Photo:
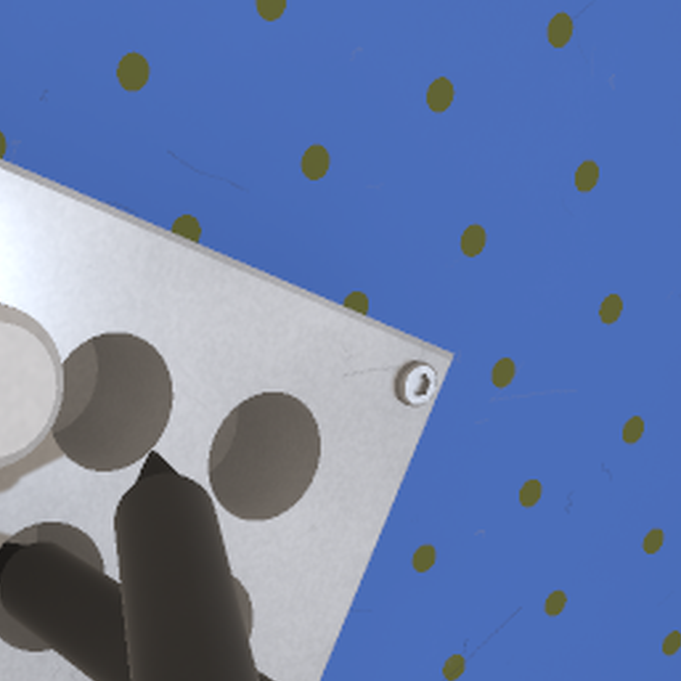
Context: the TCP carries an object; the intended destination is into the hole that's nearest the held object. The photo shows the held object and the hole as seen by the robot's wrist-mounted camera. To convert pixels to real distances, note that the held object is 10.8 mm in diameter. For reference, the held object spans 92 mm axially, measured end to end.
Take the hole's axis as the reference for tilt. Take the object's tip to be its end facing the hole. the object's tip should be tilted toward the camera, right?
yes

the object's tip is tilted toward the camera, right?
no

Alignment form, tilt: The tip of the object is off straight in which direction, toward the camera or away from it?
The tip is off straight by 19° away from the camera.

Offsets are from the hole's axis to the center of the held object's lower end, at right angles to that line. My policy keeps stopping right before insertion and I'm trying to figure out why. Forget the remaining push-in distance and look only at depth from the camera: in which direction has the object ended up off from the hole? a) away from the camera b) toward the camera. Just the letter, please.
a

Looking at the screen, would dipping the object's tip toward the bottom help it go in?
Yes

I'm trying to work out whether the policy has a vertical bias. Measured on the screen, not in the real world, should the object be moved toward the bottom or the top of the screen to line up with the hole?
Top

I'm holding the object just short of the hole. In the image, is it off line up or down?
down

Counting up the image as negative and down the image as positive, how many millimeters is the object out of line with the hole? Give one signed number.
+4 mm
